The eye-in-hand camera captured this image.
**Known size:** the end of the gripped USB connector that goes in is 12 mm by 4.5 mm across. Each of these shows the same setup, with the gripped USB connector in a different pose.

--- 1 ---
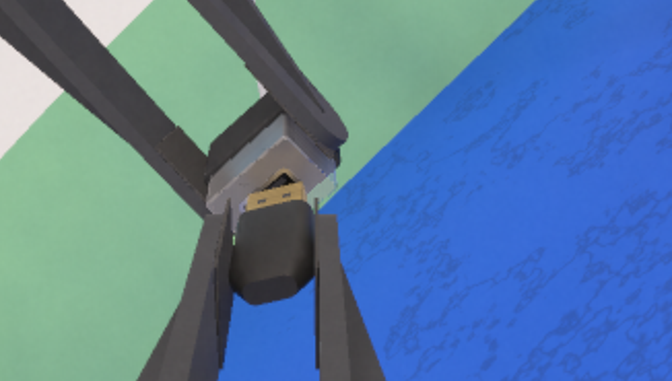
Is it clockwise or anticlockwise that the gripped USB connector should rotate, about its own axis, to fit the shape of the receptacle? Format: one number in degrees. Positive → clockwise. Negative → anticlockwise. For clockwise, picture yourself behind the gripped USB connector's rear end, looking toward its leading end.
-28

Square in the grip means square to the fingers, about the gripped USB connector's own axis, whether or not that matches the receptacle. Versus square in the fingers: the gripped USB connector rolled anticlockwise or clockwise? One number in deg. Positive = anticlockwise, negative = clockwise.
15

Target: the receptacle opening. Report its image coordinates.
[271, 197]

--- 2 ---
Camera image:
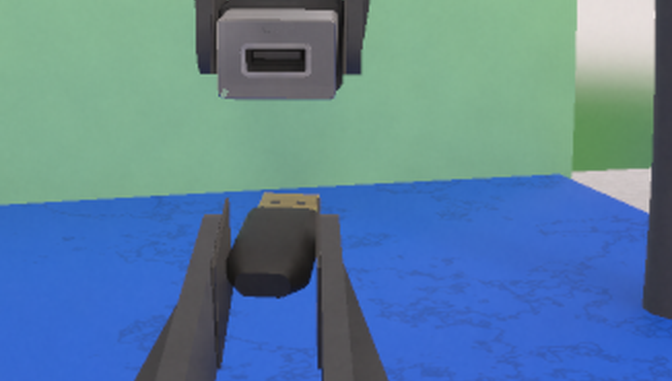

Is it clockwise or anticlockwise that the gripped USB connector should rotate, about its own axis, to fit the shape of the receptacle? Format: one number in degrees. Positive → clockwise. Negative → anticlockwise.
0

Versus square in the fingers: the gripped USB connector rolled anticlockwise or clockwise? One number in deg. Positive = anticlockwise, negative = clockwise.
0

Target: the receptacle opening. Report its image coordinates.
[276, 60]
